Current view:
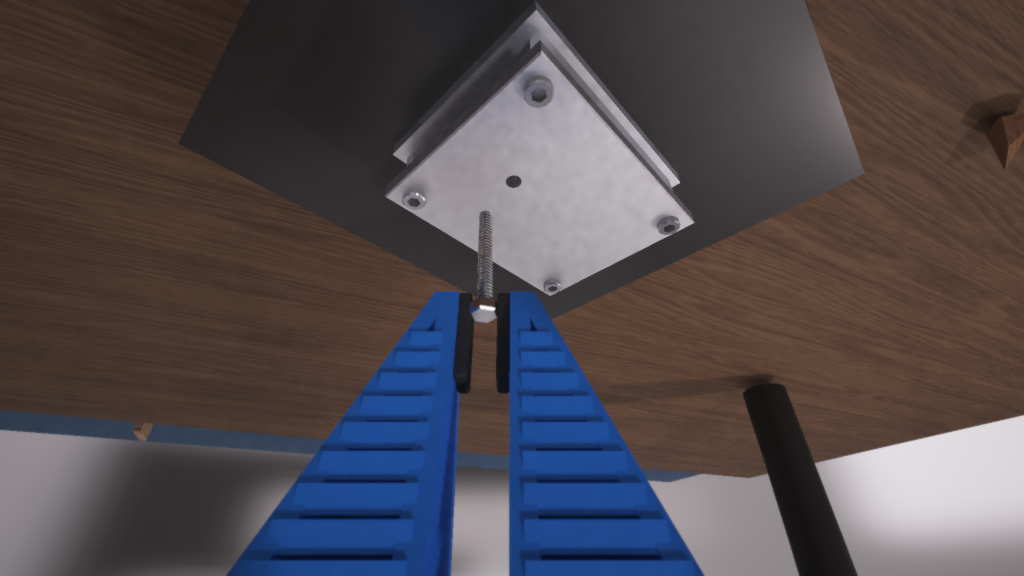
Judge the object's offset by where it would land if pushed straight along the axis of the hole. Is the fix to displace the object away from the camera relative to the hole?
Yes
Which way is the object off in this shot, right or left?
It's off to the left.
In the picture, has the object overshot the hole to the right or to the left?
It has overshot to the left.
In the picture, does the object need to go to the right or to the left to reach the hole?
It needs to go to the right.
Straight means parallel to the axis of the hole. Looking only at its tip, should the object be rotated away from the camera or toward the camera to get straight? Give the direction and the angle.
Toward the camera, 4.2°
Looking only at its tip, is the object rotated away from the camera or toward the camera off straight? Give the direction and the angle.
Away from the camera, 4.2°
